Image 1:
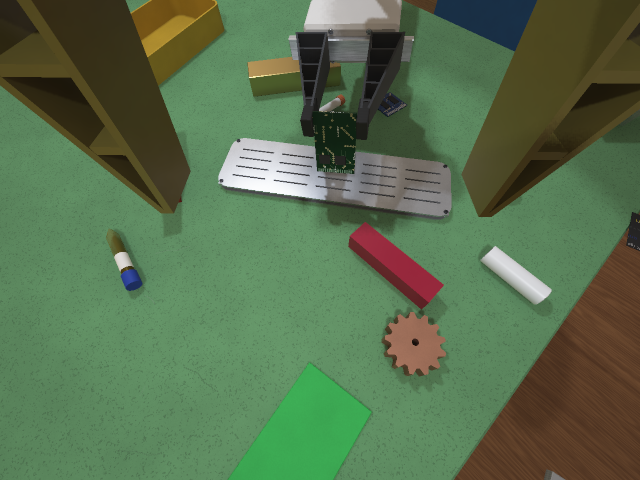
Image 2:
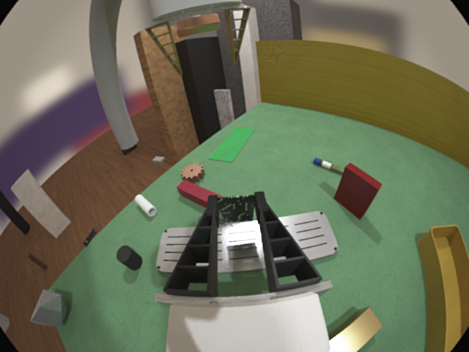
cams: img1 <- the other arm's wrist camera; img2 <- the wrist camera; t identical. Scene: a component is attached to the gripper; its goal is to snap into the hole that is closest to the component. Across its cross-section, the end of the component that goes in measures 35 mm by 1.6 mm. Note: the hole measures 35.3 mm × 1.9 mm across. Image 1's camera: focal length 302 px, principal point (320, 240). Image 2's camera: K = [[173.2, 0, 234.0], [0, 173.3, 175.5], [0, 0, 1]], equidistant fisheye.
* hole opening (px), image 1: (332, 188)
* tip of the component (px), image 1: (335, 172)
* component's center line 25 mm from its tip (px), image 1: (335, 149)
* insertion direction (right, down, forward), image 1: [0.02, 0.47, 0.88]
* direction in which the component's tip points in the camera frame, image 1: [0.06, 0.62, 0.78]
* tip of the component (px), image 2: (238, 222)
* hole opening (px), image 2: (241, 232)
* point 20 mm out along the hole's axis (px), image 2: (240, 224)
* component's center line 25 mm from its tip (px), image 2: (237, 213)
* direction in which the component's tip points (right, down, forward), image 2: [0.05, 0.63, 0.78]
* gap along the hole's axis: 24.3 mm
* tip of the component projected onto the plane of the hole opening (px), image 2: (240, 232)
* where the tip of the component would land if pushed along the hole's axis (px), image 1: (335, 188)
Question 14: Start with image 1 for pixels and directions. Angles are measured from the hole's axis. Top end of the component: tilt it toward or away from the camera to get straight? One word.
toward
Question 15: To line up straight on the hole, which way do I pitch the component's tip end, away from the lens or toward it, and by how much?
Away from the lens, 10°
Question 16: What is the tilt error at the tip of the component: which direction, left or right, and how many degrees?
Right, 3°
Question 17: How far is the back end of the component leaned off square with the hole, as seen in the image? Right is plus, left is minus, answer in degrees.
-3°
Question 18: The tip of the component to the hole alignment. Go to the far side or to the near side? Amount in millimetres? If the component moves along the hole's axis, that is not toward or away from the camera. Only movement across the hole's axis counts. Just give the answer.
far side, 0.2 mm
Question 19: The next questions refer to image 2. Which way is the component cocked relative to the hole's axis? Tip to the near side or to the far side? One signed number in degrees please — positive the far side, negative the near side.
10
